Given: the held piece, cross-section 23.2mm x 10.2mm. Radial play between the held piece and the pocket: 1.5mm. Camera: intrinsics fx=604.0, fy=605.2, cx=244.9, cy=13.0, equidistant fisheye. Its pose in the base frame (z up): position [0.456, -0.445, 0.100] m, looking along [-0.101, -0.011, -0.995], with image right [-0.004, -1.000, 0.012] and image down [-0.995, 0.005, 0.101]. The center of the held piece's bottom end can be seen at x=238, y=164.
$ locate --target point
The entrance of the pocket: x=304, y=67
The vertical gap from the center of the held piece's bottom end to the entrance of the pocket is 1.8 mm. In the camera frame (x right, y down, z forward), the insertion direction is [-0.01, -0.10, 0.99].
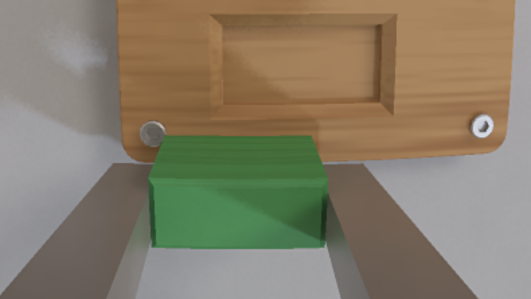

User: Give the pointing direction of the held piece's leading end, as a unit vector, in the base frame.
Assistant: [0.00, 0.00, -1.00]
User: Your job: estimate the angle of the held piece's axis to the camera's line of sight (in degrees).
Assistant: 20 degrees
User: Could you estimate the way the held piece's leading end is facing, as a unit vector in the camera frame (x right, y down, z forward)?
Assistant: [-0.01, -0.10, 0.99]
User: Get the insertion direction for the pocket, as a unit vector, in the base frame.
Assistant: [0.00, 0.00, -1.00]
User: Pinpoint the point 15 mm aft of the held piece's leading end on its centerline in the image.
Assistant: x=238, y=201
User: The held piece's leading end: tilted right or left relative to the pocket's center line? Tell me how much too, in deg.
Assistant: 0 degrees
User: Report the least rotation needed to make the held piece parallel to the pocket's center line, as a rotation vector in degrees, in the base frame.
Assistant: [0, 0, 0]
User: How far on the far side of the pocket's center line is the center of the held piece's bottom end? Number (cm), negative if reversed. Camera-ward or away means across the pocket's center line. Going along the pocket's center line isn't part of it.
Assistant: 1.32
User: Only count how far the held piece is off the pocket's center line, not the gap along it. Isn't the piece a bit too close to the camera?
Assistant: No
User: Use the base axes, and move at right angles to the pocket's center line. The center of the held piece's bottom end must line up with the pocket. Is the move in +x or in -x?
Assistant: +x
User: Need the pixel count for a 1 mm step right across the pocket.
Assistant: 6.2
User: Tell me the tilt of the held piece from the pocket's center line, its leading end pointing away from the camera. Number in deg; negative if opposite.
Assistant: 0
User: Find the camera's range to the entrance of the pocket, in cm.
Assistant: 9.7 cm
